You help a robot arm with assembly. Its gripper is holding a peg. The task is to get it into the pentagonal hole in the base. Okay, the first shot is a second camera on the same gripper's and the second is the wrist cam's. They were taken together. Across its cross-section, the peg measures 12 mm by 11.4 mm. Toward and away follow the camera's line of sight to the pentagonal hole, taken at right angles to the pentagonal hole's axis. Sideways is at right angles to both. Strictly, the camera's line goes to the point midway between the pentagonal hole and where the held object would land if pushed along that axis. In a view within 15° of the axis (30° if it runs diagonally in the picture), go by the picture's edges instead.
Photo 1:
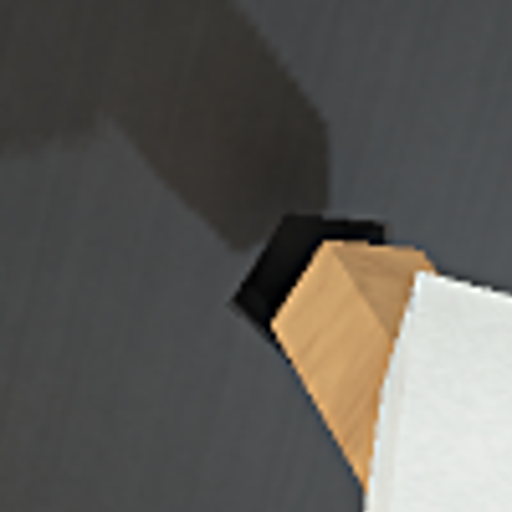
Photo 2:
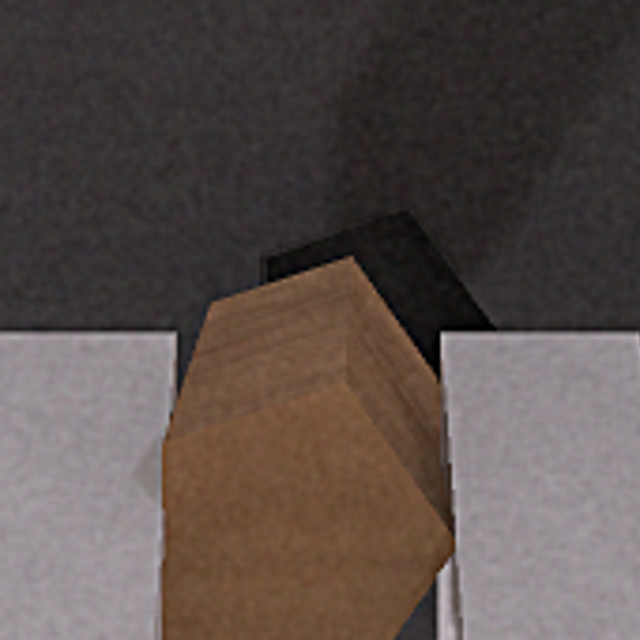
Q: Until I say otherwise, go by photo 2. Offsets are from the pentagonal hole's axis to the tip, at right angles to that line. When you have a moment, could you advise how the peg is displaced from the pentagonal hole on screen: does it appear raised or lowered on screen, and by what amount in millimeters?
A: Lowered, 0.9 mm
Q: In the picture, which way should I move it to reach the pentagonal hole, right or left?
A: right
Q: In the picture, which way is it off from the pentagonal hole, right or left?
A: left
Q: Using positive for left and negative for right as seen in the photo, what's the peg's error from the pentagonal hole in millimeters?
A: +3.0 mm
